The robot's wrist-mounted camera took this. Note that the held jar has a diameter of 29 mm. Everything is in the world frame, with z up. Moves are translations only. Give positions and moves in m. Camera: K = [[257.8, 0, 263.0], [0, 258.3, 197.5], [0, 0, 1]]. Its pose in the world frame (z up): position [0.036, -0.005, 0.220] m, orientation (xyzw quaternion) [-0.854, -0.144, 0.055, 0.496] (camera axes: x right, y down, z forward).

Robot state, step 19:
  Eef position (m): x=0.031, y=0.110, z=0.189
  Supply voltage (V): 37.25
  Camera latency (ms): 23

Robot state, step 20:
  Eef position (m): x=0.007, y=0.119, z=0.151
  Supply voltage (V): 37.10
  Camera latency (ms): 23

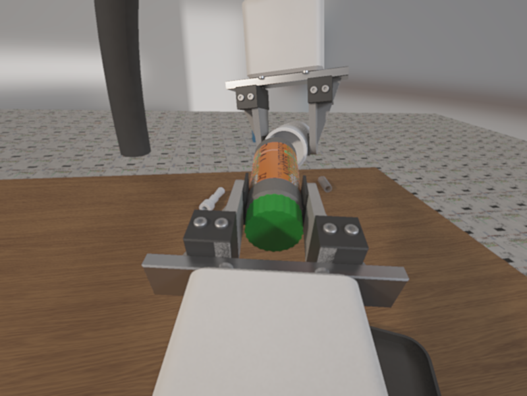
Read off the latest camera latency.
23 ms

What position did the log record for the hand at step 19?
x=0.031, y=0.110, z=0.189
